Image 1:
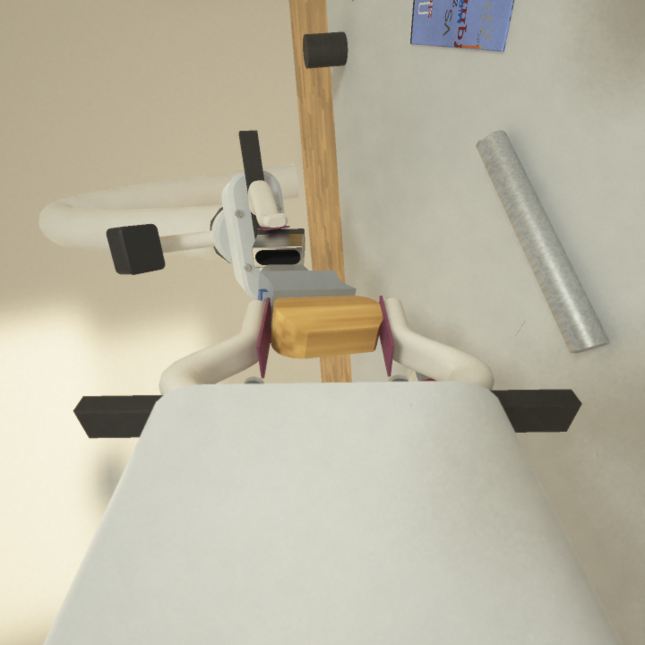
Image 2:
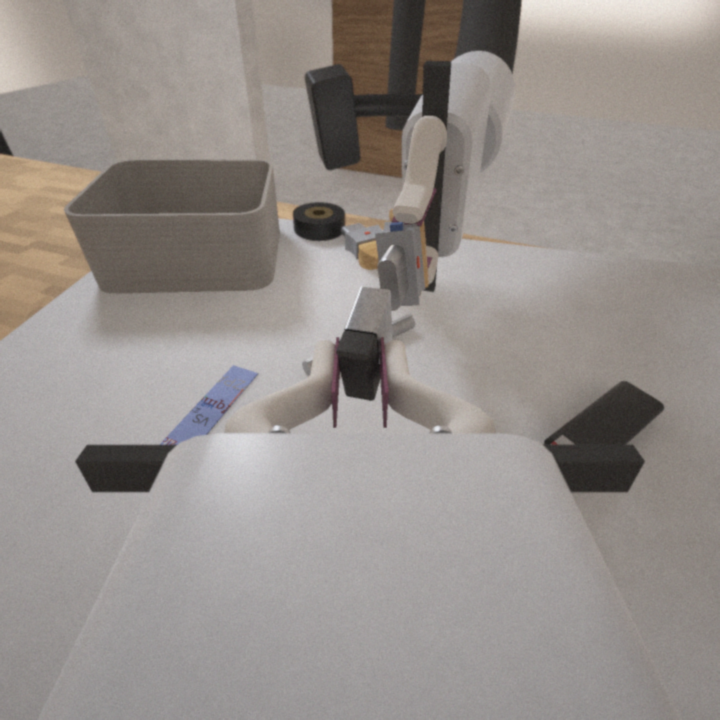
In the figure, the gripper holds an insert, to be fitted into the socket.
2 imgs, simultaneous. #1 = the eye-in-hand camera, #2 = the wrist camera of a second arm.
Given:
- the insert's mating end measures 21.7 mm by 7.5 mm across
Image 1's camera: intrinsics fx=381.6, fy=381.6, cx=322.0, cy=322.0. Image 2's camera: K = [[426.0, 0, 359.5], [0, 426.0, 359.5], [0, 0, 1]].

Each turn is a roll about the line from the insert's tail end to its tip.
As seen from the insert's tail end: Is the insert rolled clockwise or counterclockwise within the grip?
Clockwise
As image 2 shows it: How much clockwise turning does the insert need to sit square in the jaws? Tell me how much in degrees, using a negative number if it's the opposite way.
10
